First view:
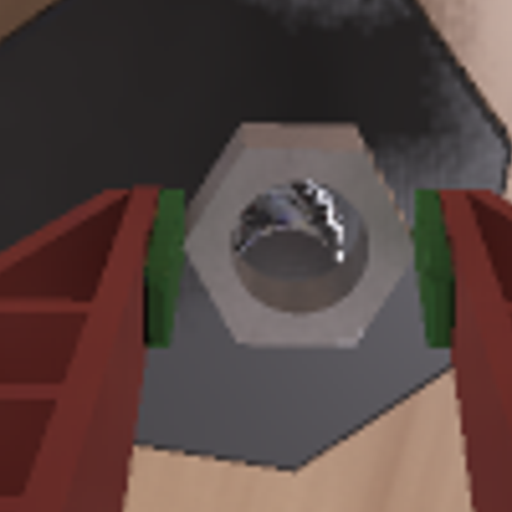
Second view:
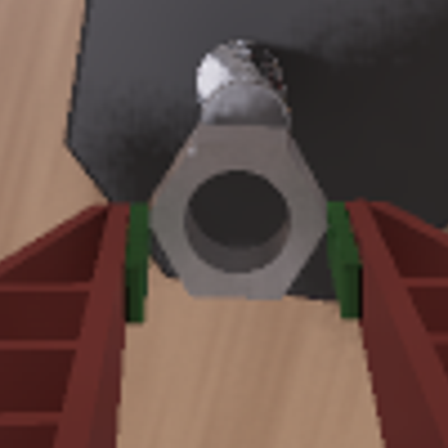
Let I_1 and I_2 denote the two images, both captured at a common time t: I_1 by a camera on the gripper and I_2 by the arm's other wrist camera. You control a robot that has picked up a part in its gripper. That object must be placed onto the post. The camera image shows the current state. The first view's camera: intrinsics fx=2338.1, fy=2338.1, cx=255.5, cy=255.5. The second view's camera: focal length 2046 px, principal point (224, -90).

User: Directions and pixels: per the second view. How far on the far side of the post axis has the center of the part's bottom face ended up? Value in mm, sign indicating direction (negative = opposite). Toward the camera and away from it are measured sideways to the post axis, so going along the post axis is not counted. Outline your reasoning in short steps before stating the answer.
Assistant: The second view: leading end at (240, 199), post at (244, 124)
The first view: leading end at (294, 218), post at (287, 280)
Let g be the gap along the axis, d the offset away from the second view's camera, and s the offset to the right in the second view
s ≈ -0.9 mm
In the second view it looks 6.2 mm out along the axis: 0.27 g + 0.96 d + 0.01 s = 6.2
In the first view it looks -4.1 mm out along the axis: 0.27 g - 0.96 d + 0.09 s = -4.1
Solving: g = 4.1 mm, d = 5.3 mm
So: 5.3
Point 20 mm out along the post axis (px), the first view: (285, 370)
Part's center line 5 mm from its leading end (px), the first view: (298, 240)
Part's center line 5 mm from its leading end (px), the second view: (238, 215)
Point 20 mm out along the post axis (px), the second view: (250, 195)
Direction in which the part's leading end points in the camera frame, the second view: [0.04, -0.13, 0.99]
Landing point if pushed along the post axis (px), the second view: (238, 184)
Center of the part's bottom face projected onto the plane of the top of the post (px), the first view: (294, 204)
